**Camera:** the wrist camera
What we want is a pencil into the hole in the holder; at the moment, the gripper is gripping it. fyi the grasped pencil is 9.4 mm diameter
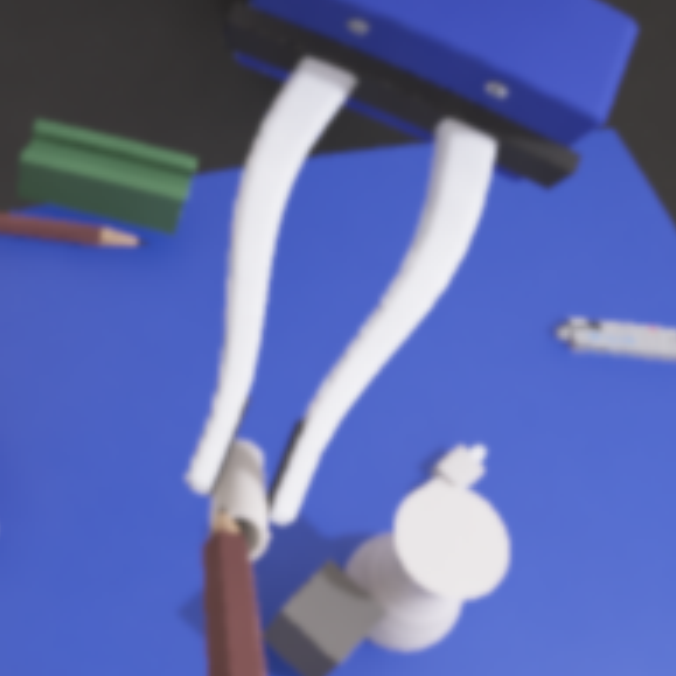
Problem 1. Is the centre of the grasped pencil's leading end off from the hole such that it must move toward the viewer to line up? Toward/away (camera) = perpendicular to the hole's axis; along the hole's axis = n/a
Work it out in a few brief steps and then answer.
Leading end at (222, 508), hole at (238, 537)
Gap along the axis ≈ 11.0 mm
Pushed straight in, it lands at (223, 488)
Its miss has a component of 49.6 px toward the viewer
Scale that way ≈ 4.32 px/mm
Offset = 49.6 / 4.32 = 11.5 mm
Final answer: no

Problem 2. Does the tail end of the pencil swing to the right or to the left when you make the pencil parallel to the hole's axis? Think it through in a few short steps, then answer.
Leading end at (222, 508)
50 mm back along its center line: (232, 631)
If it were straight, that would be at (219, 632)
The difference has a component of 13.8 px to the right
At about 6.23 px/mm, that's 13.8 / 6.23 = 2.2 mm
Its tail end leans asin(2.2 / 50) = 3° that way, so its leading end points to the left
Final answer: left

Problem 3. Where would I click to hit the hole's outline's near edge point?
(238, 516)

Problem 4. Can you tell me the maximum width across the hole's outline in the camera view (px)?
46

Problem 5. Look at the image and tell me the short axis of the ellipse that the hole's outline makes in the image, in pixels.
41

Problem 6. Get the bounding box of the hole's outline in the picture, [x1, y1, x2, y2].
[215, 517, 261, 558]

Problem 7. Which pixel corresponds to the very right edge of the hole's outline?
(261, 538)

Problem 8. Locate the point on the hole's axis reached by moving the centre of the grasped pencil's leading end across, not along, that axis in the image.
(238, 560)
